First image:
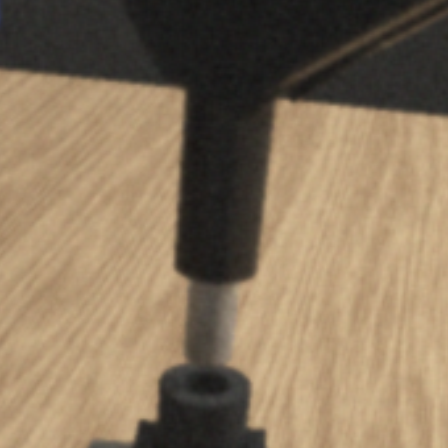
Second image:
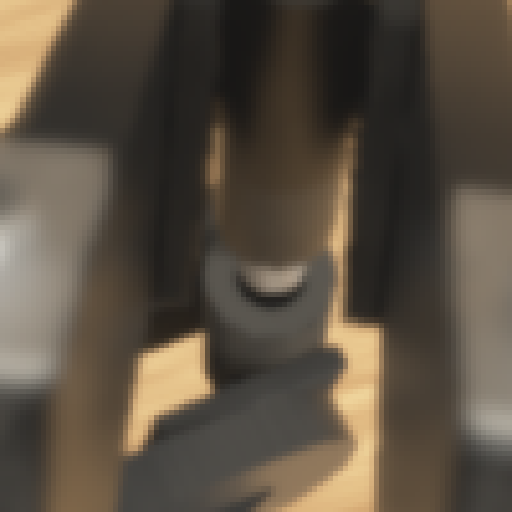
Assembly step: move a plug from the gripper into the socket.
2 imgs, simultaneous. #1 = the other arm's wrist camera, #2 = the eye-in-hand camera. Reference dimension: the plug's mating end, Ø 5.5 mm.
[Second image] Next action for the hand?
It's lined up and straight, so slide it straight in.
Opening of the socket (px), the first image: [205, 383]
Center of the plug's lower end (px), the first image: [206, 360]
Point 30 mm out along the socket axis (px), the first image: [228, 108]
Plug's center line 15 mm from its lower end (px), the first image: [218, 230]
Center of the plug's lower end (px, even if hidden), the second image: [271, 261]
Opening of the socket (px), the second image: [270, 274]
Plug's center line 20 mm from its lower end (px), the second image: [281, 167]
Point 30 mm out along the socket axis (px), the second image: [286, 126]
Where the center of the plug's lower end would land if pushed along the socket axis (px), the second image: [270, 273]
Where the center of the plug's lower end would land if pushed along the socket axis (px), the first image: [205, 383]
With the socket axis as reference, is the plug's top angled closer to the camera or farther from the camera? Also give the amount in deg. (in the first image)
0°
